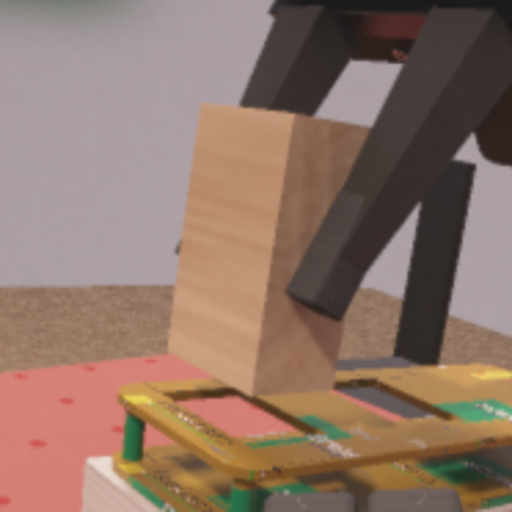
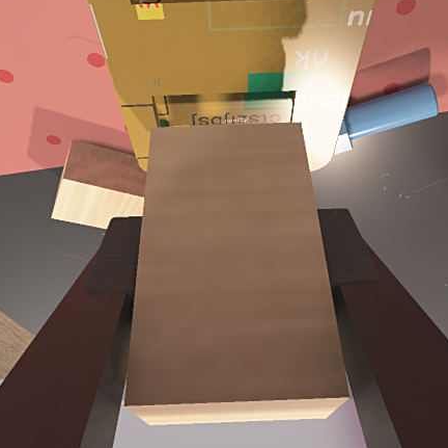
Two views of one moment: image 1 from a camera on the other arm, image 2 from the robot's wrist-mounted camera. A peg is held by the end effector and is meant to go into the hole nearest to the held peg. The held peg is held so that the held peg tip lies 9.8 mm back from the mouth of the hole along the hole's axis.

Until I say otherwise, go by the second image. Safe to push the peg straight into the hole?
Yes. It's lined up and straight, so push it straight in.

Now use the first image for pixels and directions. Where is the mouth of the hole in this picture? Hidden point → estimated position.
[241, 412]

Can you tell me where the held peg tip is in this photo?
[247, 370]

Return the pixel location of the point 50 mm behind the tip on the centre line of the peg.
[282, 140]

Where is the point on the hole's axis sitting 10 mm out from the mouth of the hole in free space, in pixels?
[247, 369]

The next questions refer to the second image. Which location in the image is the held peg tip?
[227, 156]

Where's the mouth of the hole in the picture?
[225, 126]

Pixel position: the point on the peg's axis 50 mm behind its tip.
[235, 376]

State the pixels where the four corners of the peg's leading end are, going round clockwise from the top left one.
[151, 127], [301, 121], [291, 180], [165, 184]

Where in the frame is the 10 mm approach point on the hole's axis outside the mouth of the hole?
[226, 156]

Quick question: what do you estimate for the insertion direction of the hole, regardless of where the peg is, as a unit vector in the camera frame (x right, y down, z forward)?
[-0.03, -0.82, 0.57]

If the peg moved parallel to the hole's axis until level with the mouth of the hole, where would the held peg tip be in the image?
[226, 126]

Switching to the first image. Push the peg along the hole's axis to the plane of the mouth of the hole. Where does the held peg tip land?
[241, 412]

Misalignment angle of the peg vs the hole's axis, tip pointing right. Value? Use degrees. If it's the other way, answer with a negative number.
0
